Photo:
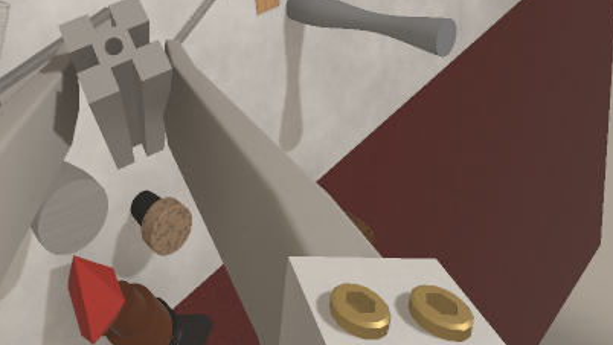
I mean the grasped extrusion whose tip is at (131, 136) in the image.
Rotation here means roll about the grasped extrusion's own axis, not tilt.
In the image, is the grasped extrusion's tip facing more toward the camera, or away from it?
Away
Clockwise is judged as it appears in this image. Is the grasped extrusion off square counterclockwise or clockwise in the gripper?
Counterclockwise
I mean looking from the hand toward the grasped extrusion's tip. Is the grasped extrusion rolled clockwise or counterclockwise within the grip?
Counterclockwise
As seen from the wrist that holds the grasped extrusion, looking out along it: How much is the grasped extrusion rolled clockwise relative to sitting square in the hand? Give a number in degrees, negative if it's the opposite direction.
-23.4
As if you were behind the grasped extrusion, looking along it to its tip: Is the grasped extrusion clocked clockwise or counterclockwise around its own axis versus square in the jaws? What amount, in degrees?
23.4 deg counterclockwise
